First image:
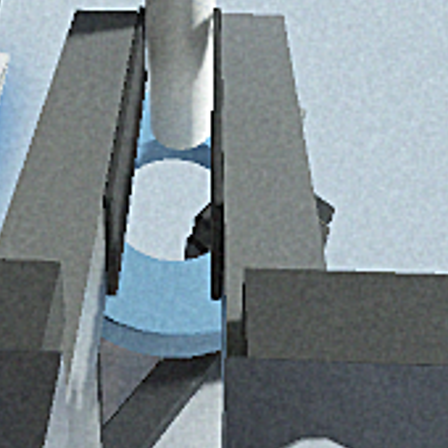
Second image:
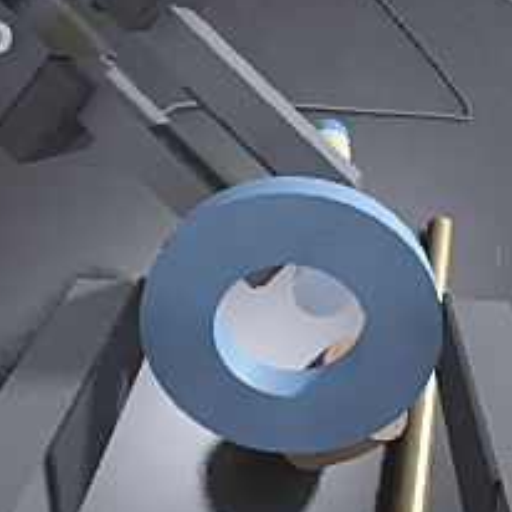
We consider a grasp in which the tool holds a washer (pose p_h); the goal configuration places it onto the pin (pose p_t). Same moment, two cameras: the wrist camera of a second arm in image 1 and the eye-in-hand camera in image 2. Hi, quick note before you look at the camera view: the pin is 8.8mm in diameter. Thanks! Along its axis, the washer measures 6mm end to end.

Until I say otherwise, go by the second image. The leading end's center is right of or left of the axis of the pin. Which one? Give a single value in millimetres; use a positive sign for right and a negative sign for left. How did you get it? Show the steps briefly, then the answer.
Leading end at [293, 309], pin at [322, 291]
Gap along the axis ≈ 10.2 mm
Pushed straight on, it lands at [296, 276]
Its miss has a component of 26.3 px left
Scale that way ≈ 6.66 px/mm
Offset = 26.3 / 6.66 = 3.9 mm
Final answer: -3.9
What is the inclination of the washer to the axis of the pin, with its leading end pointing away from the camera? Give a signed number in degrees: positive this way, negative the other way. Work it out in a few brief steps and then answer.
Leading end at [293, 309]
10 mm back along its center line: [288, 352]
If it were straight, that would be at [288, 348]
The difference has a component of 3.8 px away from the camera
At about 7.11 px/mm, that's 3.8 / 7.11 = 0.5 mm
Its back end leans asin(0.5 / 10) = 3° that way, so its leading end points toward the camera
Final answer: -3
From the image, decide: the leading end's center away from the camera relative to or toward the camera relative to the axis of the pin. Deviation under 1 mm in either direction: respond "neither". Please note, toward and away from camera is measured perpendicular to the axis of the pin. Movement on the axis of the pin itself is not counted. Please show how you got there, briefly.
The second image: leading end at [293, 309], pin at [322, 291]
The first image: leading end at [174, 194], pin at [180, 123]
Let g be the gap along the axis, d the offset away from the second image's camera, and s the offset to the right in the second image
s ≈ -4.0 mm
In the second image it looks 2.6 mm out along the axis: 0.45 g + 0.89 d + 0.04 s = 2.6
In the first image it looks 9.8 mm out along the axis: 0.63 g - 0.51 d - 0.59 s = 9.8
Solving: g = 10.2 mm, d = -2.0 mm
Final answer: toward
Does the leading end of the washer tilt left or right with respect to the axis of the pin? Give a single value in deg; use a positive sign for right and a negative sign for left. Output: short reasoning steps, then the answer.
Leading end at [293, 309]
10 mm back along its center line: [288, 352]
If it were straight, that would be at [288, 348]
The difference has a component of 0.2 px left
At about 8.13 px/mm, that's 0.2 / 8.13 = 0.0 mm
Its back end leans asin(0.0 / 10) = 0° that way
Final answer: 0
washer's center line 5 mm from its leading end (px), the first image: [173, 213]
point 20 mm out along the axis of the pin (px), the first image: [181, 207]
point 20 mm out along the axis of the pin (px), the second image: [319, 364]
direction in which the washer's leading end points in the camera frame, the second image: [0.03, -0.37, 0.93]
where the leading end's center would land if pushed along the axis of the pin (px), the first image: [173, 149]
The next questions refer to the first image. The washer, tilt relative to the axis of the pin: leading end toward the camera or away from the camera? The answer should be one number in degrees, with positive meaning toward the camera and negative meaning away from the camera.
2
